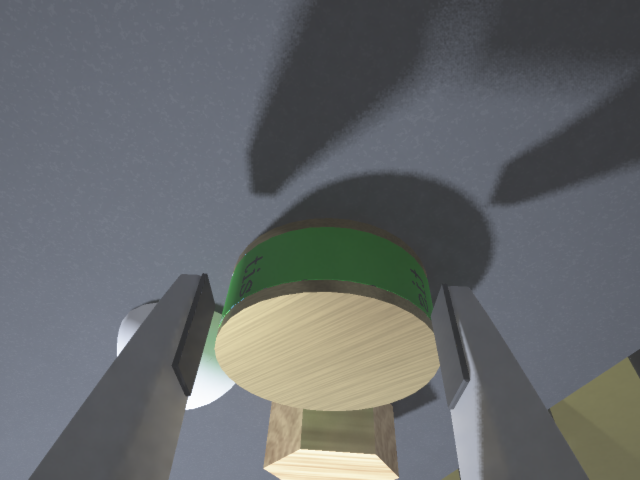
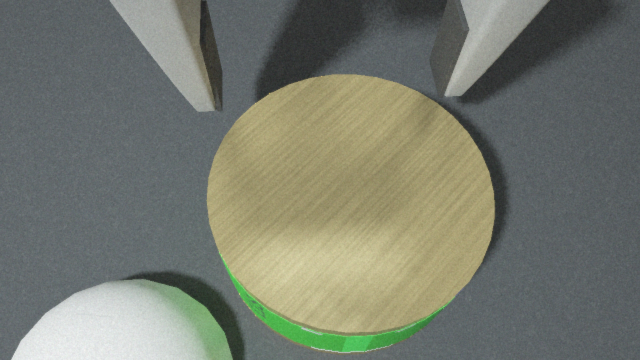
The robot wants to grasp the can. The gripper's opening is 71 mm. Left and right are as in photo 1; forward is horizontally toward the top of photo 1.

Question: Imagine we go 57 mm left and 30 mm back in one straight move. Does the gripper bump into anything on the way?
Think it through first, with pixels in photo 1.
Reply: Path of the gripper's tip: (323, 294) to (170, 341)
Height above the table: 34 mm to 34 mm
After 4 mm, a finger hits the can at (420, 321).
Answer: Yes
